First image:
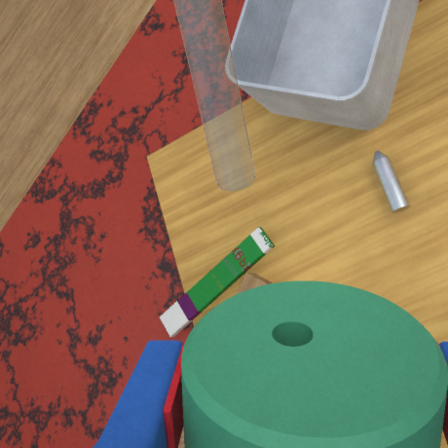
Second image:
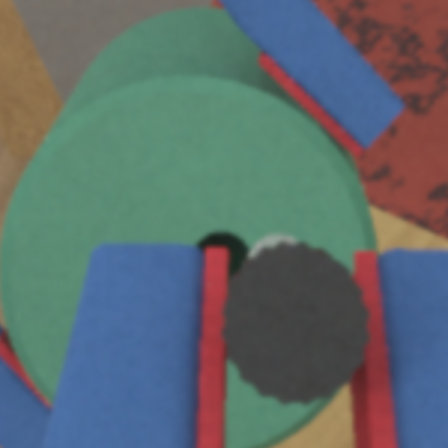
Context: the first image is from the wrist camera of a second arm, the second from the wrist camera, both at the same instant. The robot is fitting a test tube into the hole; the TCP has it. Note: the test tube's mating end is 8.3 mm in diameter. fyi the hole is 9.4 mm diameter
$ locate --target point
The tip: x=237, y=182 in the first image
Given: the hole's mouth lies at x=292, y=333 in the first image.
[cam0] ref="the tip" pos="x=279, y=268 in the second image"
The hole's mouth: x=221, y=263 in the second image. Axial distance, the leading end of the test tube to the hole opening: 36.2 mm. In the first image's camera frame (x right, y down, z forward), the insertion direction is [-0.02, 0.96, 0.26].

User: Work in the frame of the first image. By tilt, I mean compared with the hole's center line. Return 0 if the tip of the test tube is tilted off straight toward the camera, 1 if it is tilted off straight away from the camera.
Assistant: 1
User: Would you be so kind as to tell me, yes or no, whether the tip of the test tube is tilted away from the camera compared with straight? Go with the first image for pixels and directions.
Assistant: Yes
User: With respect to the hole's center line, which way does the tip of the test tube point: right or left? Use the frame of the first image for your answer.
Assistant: right
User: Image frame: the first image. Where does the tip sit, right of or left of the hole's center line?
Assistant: left
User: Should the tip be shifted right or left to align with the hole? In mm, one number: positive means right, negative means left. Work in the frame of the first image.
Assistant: 12
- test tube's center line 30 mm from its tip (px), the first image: x=205, y=38
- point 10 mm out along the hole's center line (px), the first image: x=293, y=294
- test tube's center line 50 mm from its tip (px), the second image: x=285, y=289
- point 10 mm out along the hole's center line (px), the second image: x=220, y=283
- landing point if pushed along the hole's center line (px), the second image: x=273, y=198
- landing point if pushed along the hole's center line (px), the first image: x=237, y=334
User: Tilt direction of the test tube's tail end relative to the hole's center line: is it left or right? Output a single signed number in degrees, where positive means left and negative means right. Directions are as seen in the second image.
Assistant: 0
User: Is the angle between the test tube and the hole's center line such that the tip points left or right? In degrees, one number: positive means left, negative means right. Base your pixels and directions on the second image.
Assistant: 0
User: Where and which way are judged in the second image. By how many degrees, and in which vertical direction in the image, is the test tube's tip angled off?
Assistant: 14° down
